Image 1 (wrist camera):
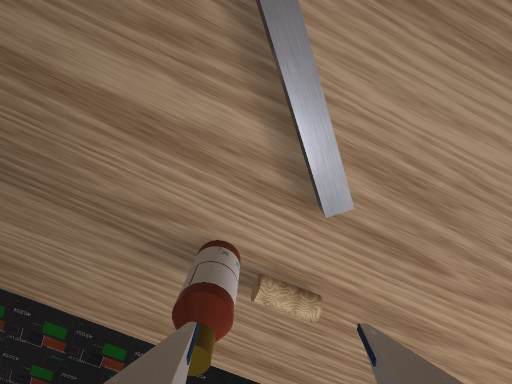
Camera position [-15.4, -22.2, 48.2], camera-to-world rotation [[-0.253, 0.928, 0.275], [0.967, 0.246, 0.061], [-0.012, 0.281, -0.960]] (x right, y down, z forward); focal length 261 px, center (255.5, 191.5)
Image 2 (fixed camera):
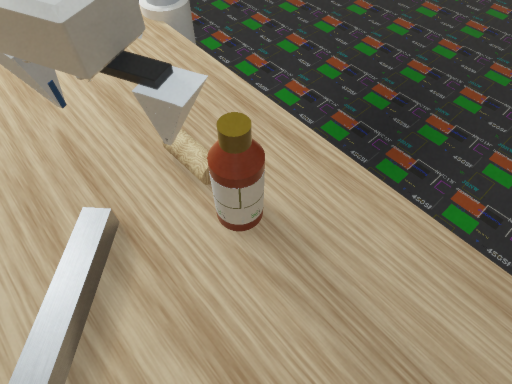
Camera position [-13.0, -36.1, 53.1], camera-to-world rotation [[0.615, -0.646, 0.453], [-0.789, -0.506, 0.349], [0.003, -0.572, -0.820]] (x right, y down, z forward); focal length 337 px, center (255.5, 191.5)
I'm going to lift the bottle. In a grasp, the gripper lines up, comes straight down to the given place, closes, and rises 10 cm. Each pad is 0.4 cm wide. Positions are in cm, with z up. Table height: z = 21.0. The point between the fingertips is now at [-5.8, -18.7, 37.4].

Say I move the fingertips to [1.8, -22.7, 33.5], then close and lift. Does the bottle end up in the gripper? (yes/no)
yes

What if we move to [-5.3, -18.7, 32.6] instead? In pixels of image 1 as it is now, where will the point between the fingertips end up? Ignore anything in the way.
[271, 276]

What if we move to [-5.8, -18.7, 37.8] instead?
[278, 331]

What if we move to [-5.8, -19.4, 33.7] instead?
[263, 279]

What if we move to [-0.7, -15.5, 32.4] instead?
[295, 335]

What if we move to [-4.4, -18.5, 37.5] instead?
[274, 348]

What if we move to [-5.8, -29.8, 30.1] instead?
[128, 218]
